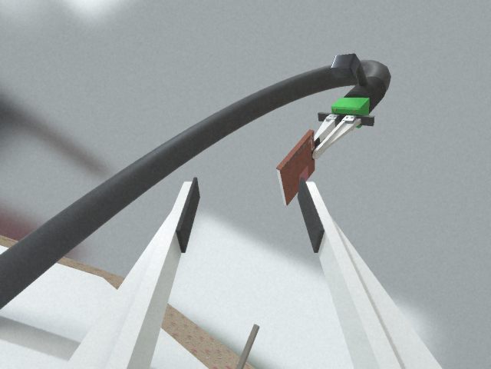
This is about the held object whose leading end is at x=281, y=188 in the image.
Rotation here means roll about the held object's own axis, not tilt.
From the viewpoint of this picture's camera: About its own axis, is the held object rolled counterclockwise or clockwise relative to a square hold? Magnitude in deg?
clockwise, 9.0°
